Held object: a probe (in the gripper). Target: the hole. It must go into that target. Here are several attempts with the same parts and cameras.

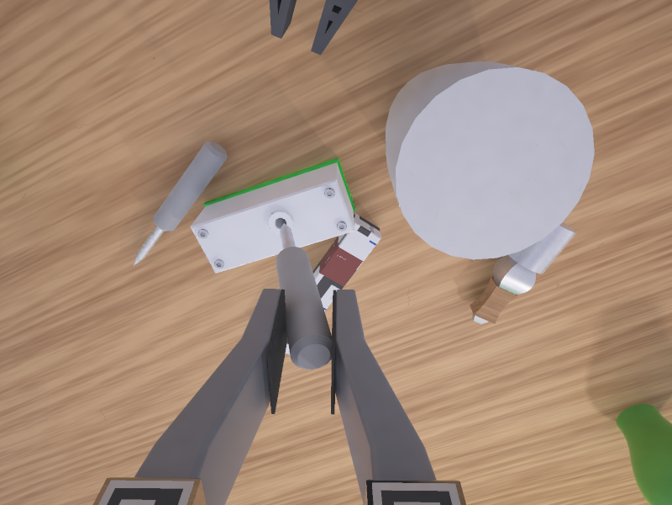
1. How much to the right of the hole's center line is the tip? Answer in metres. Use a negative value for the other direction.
0.0017
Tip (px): [284, 224]
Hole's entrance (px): [280, 223]

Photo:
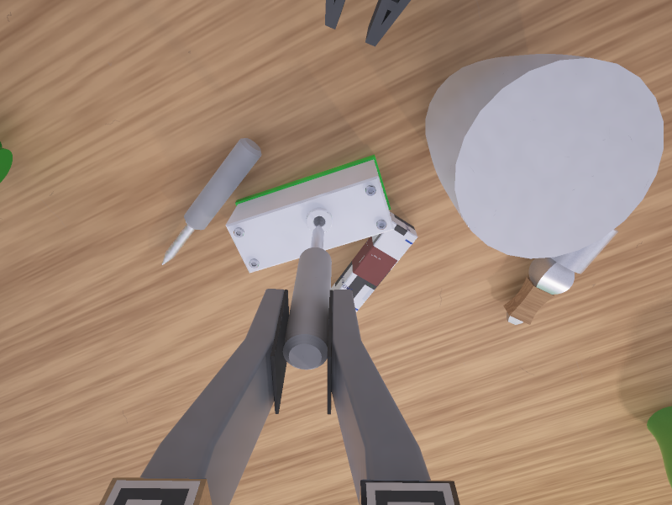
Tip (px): [319, 225]
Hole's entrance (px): [319, 221]

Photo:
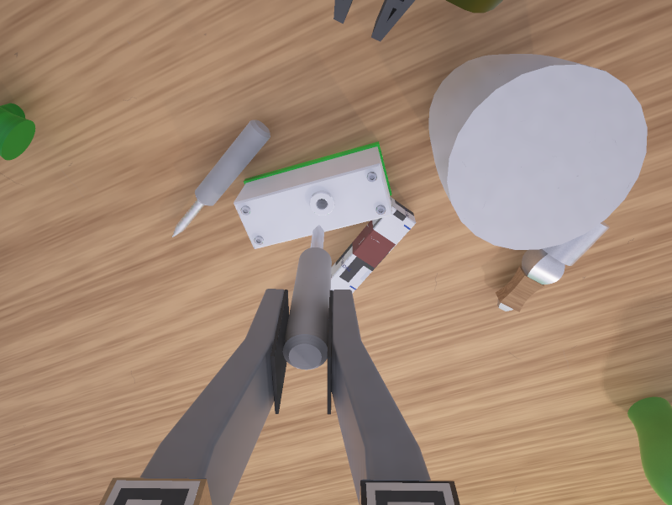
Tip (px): [319, 225]
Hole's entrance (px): [321, 204]

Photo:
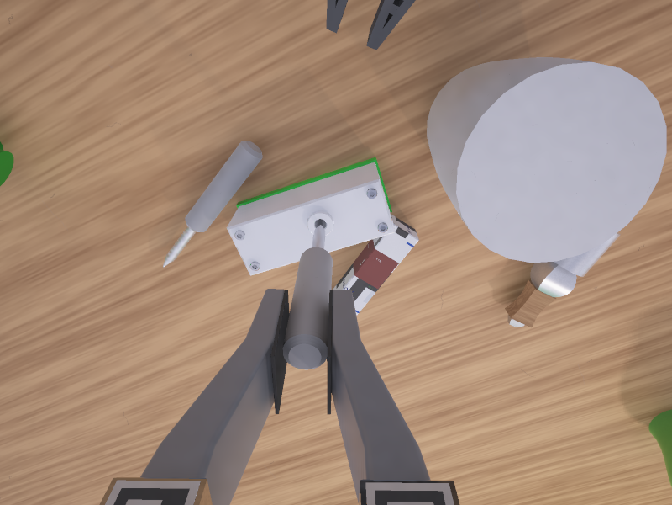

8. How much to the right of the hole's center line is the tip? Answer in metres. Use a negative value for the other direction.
0.0001
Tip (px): [320, 225]
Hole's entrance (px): [320, 224]

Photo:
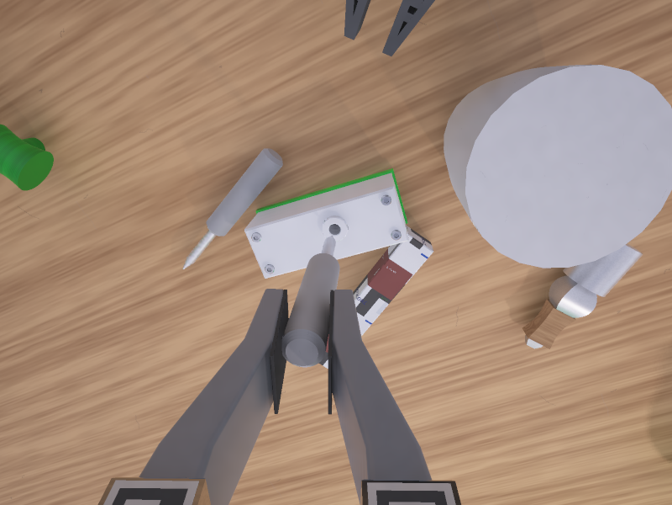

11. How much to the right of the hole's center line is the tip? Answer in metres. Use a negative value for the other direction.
-0.0006
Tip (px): [331, 236]
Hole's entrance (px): [334, 229]

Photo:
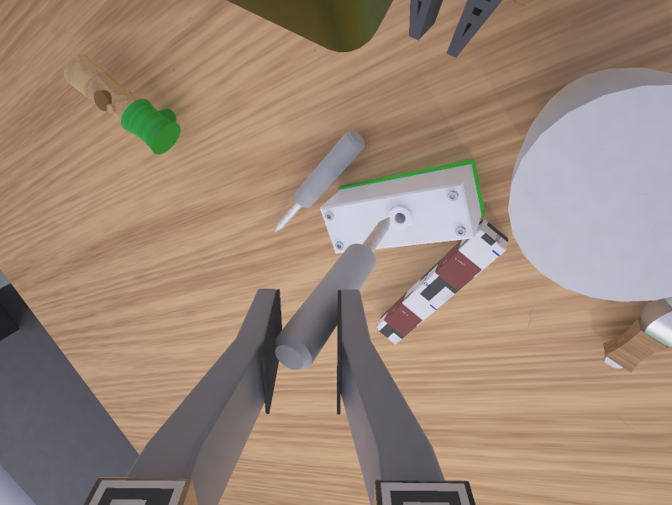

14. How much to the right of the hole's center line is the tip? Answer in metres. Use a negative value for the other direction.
0.0000
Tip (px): [389, 217]
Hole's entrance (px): [399, 218]

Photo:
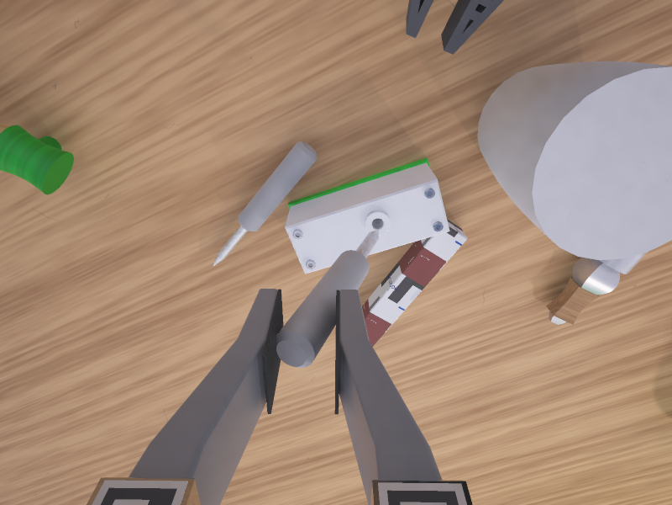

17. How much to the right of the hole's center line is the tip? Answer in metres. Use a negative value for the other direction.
-0.0006
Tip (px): [377, 230]
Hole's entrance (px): [377, 223]

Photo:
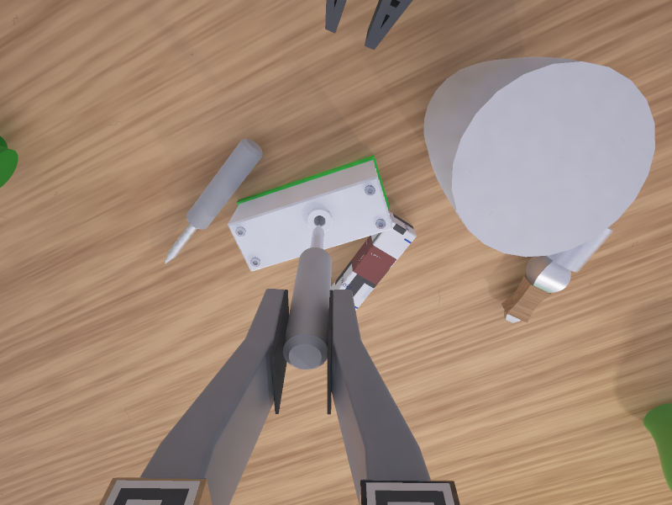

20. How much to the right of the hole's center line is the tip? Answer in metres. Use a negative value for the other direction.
0.0000
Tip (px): [319, 225]
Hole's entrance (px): [319, 221]
